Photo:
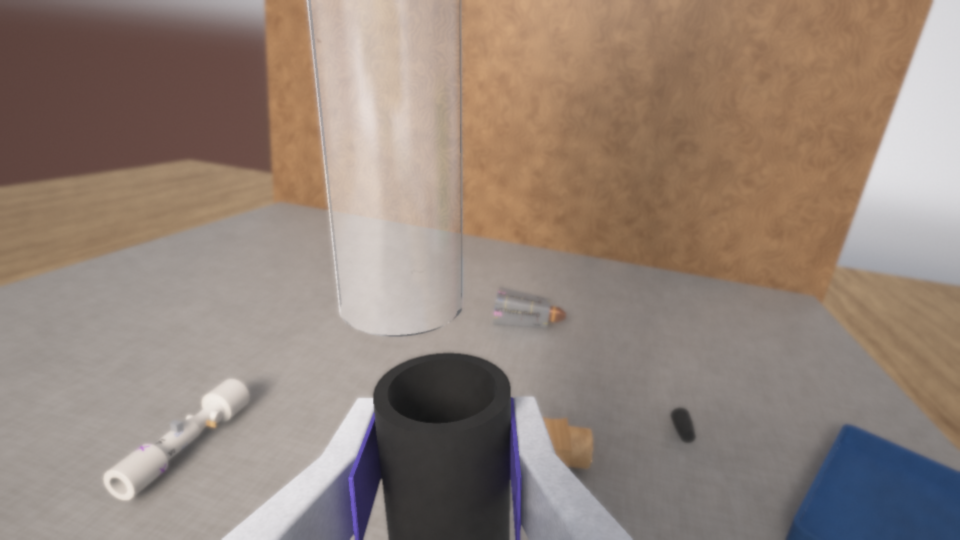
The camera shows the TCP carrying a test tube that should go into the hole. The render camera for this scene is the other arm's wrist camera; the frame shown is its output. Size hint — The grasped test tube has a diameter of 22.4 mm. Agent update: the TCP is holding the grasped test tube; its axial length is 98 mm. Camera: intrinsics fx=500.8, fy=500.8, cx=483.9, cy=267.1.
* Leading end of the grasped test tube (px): (402, 310)
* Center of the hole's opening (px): (442, 388)
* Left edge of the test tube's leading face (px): (346, 313)
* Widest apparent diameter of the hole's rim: 109 px
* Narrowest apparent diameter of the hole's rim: 63 px
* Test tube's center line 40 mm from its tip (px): (390, 78)
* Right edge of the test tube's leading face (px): (457, 307)
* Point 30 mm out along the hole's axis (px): (435, 255)
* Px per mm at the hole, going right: 4.7
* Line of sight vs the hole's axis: 55.6°
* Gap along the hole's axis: 22 mm
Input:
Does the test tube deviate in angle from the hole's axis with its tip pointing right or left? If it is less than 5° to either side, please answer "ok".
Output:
ok
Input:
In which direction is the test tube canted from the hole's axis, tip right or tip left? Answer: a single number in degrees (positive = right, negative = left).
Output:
-1.3
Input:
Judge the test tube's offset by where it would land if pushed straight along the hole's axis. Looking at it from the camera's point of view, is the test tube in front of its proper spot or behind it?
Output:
front
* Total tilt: 1.4°
